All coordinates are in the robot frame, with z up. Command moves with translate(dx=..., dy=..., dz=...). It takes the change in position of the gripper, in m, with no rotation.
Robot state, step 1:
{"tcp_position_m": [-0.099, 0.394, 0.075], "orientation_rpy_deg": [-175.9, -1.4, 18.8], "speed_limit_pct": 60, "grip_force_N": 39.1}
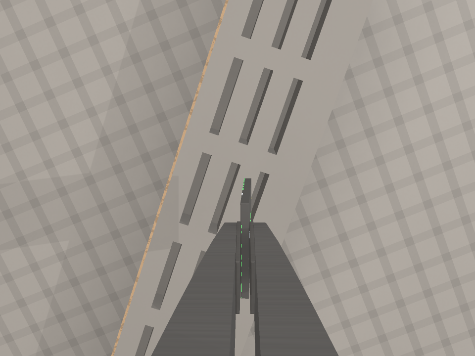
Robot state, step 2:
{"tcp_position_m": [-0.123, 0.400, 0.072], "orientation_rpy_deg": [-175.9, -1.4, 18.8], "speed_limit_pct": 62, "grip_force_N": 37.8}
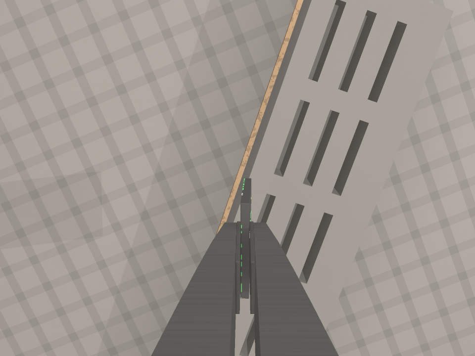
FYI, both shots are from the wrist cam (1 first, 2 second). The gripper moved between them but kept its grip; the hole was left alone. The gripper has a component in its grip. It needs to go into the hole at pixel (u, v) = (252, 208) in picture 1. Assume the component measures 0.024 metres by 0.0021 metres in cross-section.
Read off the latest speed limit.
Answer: 62%
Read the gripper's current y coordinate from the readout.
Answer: 0.400
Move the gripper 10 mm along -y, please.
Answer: translate(dx=0.000, dy=-0.010, dz=0.000)
